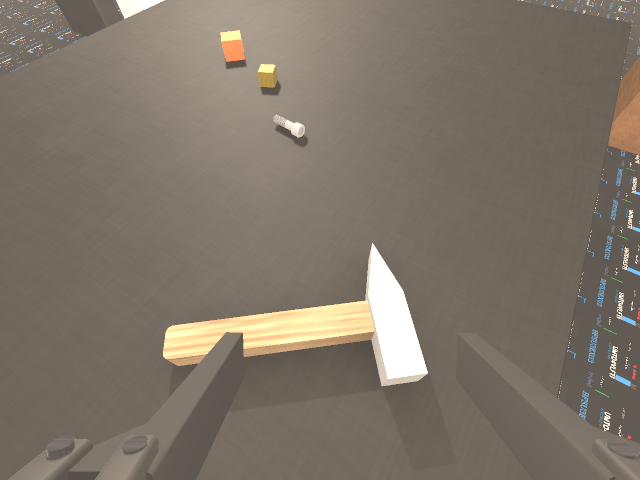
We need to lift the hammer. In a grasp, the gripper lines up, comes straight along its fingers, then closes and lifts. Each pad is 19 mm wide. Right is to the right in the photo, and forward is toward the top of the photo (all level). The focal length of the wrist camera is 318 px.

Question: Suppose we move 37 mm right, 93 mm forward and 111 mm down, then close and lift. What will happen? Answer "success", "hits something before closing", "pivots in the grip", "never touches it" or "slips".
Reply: success
